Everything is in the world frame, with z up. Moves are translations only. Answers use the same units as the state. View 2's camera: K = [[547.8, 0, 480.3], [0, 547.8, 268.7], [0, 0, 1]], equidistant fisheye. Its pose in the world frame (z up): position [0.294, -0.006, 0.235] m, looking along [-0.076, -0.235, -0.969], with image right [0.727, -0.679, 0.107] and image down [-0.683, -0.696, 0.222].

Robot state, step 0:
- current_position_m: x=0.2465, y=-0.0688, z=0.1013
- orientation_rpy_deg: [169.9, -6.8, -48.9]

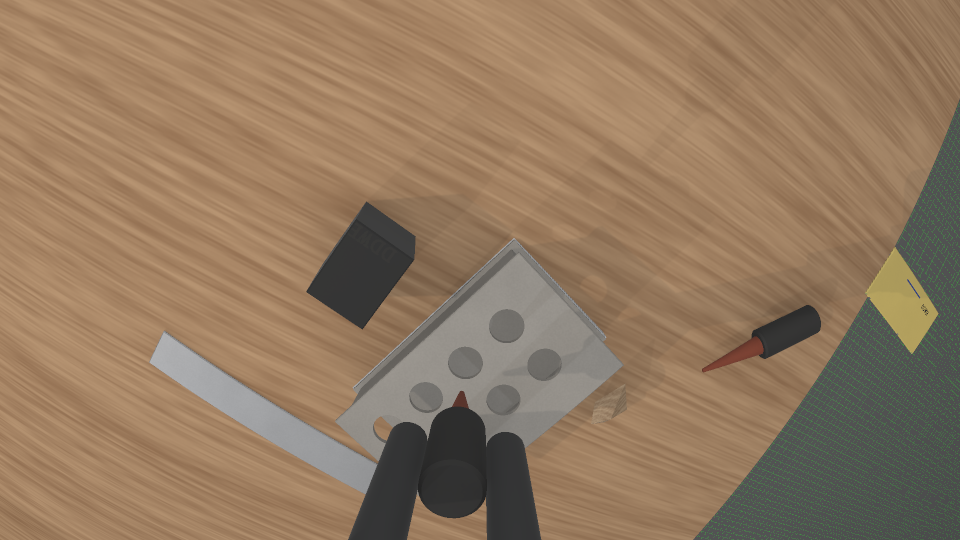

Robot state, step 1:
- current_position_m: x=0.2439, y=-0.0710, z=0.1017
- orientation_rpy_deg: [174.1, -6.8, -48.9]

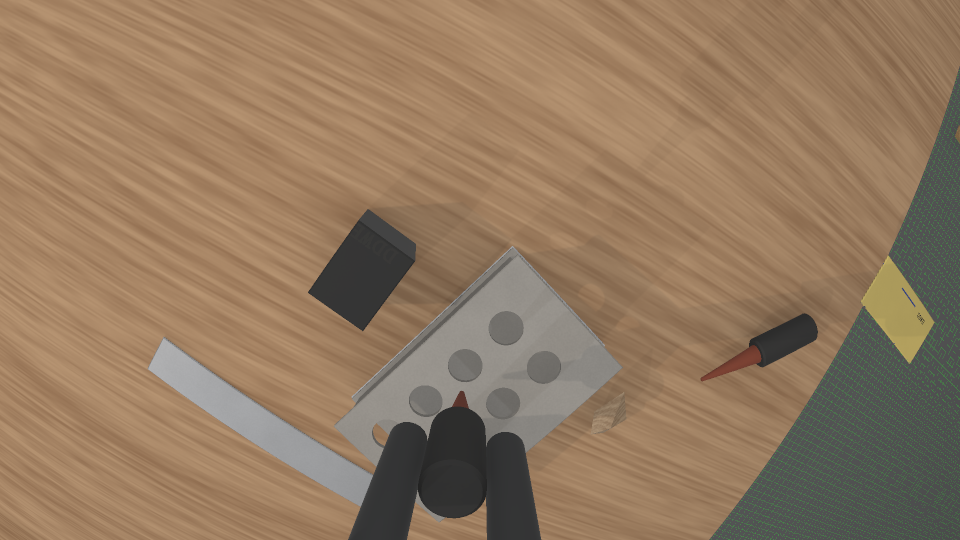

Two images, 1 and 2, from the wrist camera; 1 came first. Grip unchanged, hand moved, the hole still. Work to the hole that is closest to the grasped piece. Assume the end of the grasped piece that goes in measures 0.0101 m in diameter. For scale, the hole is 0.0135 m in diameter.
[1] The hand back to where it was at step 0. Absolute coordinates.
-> x=0.2465, y=-0.0688, z=0.1013
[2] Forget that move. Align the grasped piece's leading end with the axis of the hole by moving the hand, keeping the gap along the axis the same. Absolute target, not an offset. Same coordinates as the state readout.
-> x=0.2483, y=-0.0676, z=0.1012
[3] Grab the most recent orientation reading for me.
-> [174.1, -6.8, -48.9]
